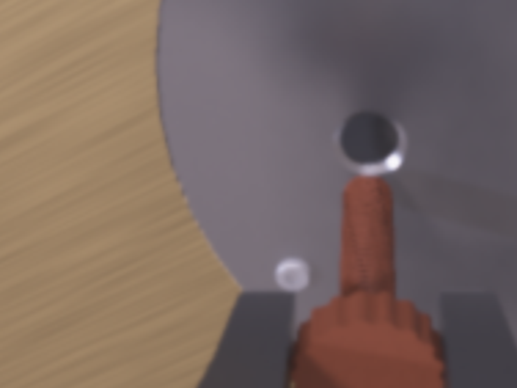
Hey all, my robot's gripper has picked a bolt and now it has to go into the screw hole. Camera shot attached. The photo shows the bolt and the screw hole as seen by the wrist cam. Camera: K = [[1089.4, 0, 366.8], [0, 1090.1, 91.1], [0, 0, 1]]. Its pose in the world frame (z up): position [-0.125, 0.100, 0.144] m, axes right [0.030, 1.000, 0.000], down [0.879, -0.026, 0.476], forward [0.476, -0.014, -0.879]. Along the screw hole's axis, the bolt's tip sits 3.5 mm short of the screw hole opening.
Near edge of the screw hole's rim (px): (369, 117)
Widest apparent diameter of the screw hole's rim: 60 px
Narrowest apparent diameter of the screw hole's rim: 51 px
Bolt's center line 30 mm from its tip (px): (367, 372)
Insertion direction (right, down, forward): [0.00, -0.48, 0.88]
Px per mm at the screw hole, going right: 8.4
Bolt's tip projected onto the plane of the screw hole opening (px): (367, 177)

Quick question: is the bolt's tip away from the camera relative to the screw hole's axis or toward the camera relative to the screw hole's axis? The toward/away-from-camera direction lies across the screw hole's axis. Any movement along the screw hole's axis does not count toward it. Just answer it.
Away

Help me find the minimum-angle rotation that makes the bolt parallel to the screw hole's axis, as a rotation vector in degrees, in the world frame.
[0, 0, 0]

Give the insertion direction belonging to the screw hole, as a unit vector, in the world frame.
[0.00, 0.00, -1.00]

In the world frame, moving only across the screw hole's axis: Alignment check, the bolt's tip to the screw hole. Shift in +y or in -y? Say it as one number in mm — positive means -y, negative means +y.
0

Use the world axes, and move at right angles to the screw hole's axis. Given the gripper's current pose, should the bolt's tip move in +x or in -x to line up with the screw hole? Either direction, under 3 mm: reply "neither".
-x
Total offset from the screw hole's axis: 5 mm
